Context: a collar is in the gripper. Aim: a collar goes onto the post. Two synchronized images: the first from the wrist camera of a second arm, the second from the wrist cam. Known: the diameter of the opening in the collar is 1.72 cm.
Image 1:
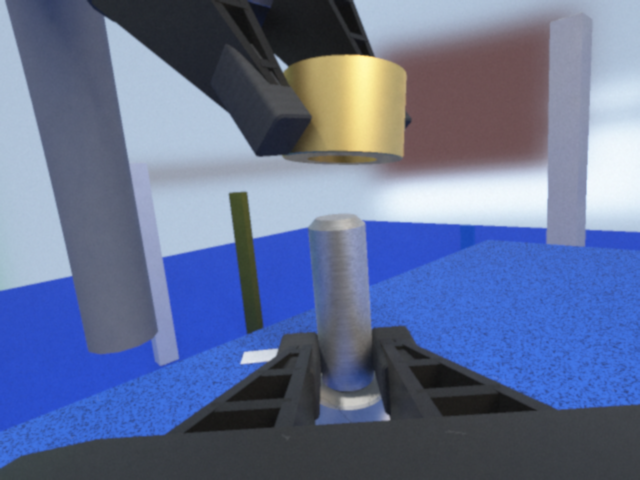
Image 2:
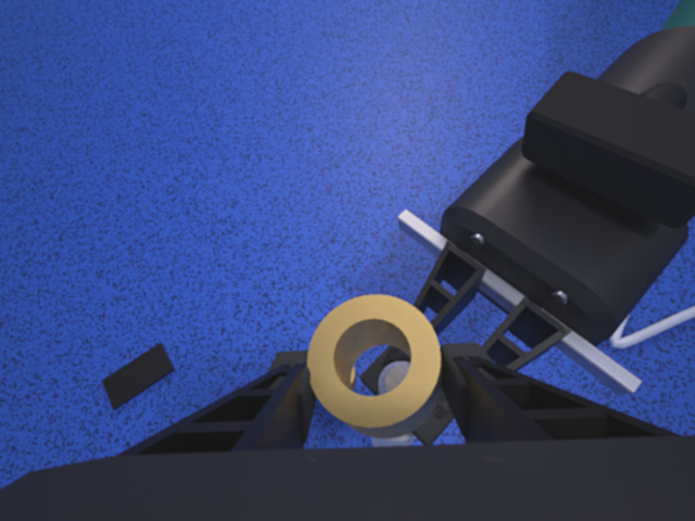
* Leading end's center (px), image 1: (342, 159)
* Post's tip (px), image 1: (335, 216)
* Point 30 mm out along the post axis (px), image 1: (325, 84)
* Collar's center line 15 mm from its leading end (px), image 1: (343, 96)
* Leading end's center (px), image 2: (383, 377)
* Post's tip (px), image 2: (402, 382)
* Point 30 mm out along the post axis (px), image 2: (409, 350)
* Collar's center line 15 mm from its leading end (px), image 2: (374, 361)
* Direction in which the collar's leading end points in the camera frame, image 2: [0.21, 0.49, 0.85]
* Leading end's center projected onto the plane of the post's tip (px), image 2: (383, 389)
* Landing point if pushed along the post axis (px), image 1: (345, 212)

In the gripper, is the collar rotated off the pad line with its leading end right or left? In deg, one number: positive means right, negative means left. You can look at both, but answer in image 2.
8.2

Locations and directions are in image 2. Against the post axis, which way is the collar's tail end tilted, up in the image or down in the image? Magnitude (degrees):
Down, 0.2 degrees

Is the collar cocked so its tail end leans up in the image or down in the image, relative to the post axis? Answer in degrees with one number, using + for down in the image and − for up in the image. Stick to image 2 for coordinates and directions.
0.2

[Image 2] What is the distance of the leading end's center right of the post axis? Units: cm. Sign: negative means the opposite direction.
-0.6

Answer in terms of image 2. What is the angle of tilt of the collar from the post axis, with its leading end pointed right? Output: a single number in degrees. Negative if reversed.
8.2

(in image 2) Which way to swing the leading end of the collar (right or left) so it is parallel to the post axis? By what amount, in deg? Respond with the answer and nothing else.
Left, 8.2 degrees

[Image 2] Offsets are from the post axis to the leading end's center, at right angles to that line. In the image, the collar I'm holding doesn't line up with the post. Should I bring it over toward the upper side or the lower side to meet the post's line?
upper

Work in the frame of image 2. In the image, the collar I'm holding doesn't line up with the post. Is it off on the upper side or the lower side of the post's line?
lower
